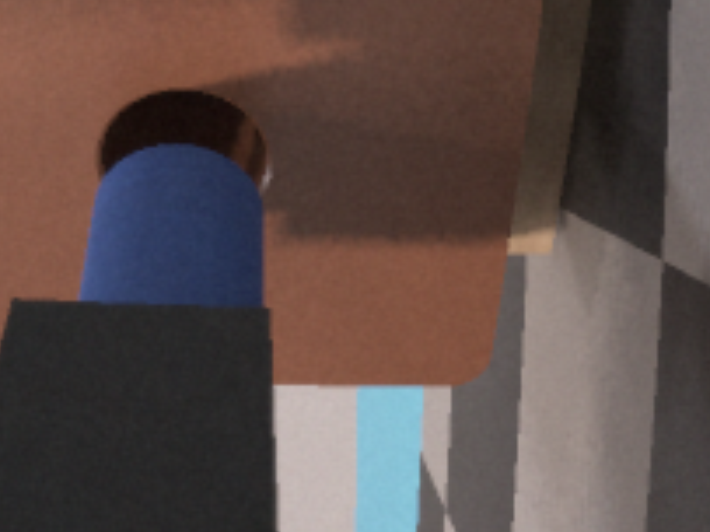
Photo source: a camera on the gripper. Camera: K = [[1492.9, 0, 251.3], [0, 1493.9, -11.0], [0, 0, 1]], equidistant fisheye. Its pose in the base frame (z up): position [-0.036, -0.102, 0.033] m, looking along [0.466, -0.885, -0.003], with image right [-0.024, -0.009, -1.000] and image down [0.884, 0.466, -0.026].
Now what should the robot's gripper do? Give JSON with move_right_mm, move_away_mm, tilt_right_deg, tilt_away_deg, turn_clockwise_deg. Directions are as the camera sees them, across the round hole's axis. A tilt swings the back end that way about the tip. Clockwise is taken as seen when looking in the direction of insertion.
{"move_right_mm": 0.1, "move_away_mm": 0.1, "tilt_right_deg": 0, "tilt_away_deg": 0, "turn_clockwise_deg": 0}

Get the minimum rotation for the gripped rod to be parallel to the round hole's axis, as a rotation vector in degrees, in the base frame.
[0, 0, 0]

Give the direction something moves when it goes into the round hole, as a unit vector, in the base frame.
[0.00, -1.00, 0.00]

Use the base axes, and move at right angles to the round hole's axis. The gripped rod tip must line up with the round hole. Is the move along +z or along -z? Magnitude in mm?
0.0 mm
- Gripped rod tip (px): (178, 214)
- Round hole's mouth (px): (183, 162)
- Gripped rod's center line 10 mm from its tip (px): (172, 294)
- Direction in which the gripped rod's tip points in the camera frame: [0.01, -0.47, 0.88]
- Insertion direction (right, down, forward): [0.01, -0.47, 0.88]
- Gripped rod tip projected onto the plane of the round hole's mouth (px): (183, 161)
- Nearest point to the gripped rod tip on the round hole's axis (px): (179, 216)
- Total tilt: 0°
